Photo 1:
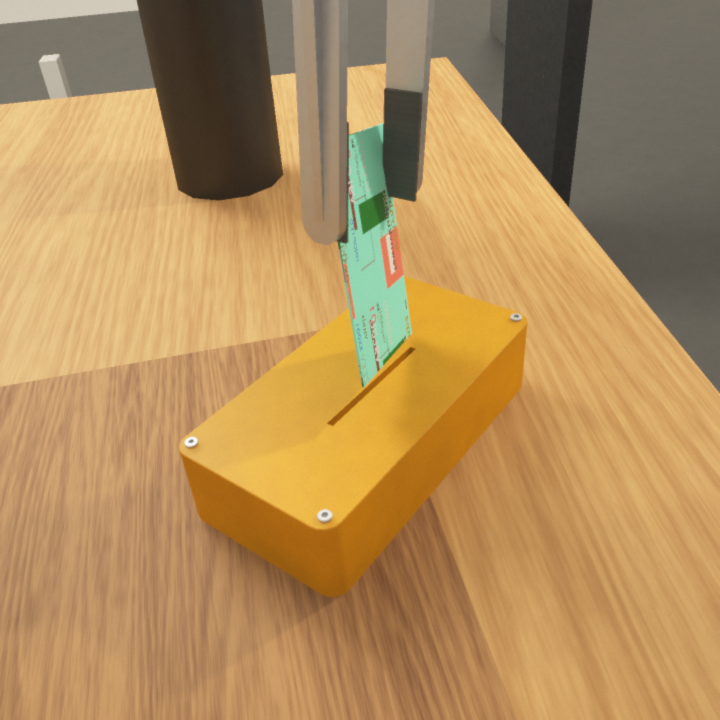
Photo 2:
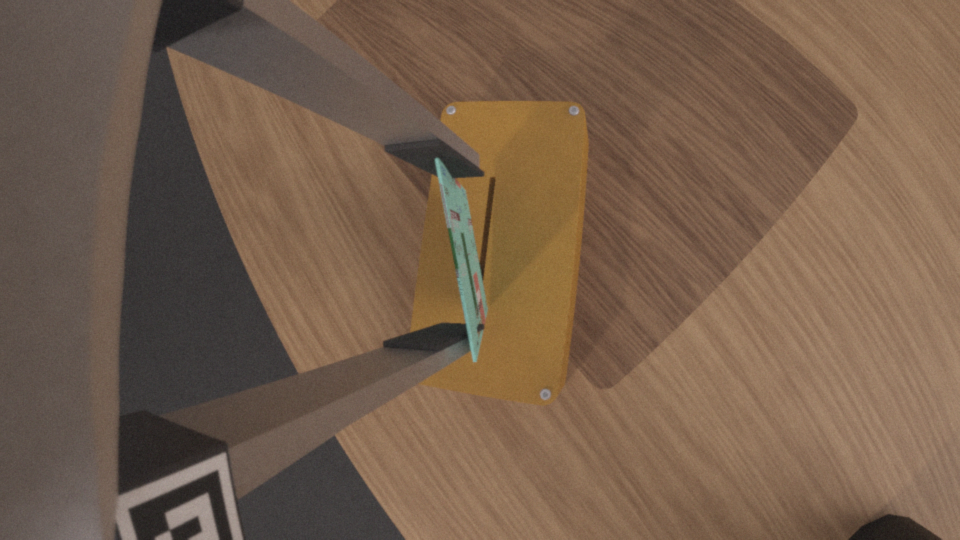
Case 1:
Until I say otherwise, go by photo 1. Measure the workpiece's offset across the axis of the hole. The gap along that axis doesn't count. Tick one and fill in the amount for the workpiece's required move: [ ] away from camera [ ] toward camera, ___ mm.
Toward camera, 6 mm
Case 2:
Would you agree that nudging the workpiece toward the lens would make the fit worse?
No
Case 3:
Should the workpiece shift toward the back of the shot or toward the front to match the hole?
Toward the front
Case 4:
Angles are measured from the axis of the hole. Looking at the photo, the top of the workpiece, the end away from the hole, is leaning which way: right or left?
left
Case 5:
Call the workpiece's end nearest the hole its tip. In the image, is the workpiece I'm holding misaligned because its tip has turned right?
Yes
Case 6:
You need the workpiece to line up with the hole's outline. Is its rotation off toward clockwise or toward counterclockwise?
It's off toward counterclockwise.
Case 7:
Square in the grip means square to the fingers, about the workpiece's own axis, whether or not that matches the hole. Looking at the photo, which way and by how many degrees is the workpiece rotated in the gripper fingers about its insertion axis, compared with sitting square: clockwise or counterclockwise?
counterclockwise, 10°
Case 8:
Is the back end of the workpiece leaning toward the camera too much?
No
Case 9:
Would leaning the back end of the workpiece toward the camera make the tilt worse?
No
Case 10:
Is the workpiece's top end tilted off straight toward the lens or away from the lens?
Away from the lens, 16 degrees.
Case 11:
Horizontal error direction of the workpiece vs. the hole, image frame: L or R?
R
